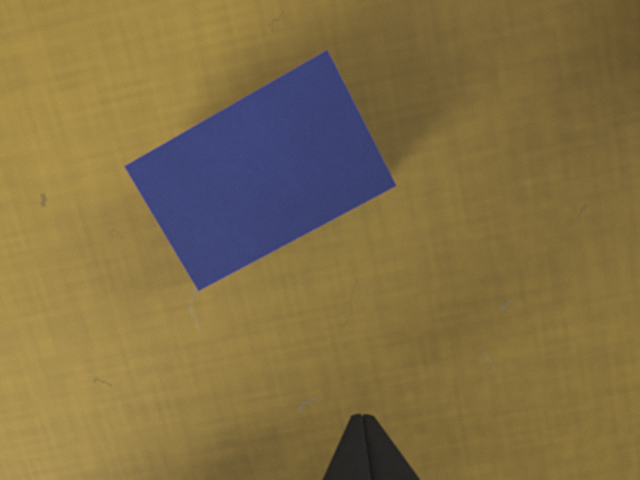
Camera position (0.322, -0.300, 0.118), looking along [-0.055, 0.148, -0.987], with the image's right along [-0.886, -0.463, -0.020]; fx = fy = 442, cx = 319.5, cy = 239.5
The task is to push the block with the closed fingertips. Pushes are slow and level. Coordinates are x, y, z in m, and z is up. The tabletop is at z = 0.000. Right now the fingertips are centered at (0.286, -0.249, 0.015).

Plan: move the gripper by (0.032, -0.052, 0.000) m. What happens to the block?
It slides, and turns counterclockwise by about 20° (seen from above).

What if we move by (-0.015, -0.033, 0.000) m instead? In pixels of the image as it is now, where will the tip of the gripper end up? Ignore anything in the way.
(481, 338)

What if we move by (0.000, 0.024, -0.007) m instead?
(319, 475)
